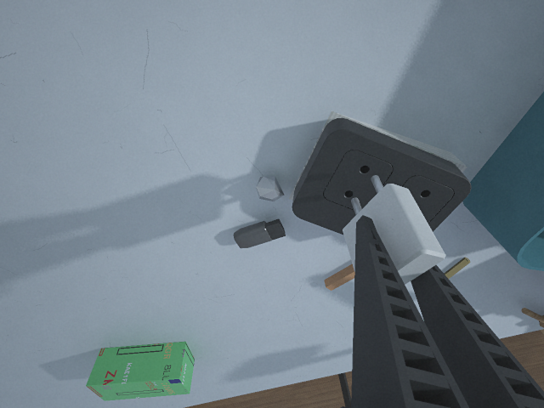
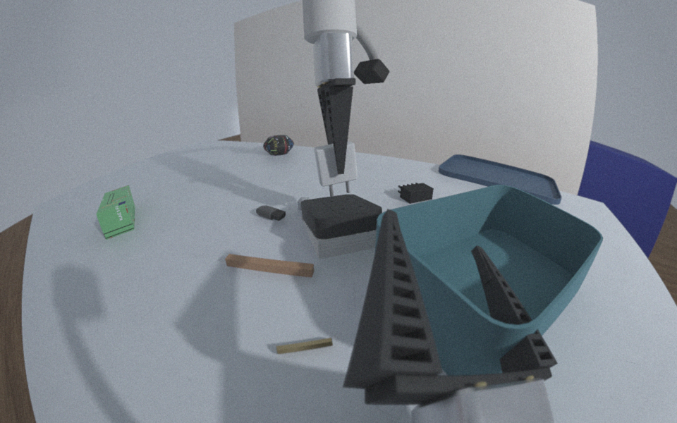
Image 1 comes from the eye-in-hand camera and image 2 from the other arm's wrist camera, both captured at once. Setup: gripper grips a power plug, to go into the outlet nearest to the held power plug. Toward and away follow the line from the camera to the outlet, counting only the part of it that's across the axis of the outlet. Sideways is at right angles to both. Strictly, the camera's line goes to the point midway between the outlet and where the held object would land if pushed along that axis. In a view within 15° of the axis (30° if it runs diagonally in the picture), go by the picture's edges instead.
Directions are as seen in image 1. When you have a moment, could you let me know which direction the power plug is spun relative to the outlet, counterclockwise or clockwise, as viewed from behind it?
Clockwise
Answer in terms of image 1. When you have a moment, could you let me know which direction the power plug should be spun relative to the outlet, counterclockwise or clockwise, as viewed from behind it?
Counterclockwise
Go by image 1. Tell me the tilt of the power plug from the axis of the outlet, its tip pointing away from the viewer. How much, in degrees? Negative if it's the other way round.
-15.2
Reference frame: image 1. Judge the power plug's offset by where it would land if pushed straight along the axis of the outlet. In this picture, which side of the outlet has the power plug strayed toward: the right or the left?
It has strayed toward the right.
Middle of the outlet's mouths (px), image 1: (356, 182)
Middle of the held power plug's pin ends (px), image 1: (363, 188)
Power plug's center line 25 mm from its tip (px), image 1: (377, 221)
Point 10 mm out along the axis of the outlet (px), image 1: (358, 191)
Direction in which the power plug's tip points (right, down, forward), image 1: [-0.06, -0.73, 0.68]
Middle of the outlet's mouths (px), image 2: (338, 200)
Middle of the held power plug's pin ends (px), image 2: (340, 194)
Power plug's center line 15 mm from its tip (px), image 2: (338, 182)
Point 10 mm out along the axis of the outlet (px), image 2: (338, 191)
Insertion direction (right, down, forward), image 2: [0.08, 0.96, 0.25]
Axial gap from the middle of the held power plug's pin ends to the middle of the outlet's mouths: 7 mm
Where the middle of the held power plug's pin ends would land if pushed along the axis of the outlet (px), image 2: (340, 200)
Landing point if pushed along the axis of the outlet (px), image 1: (362, 182)
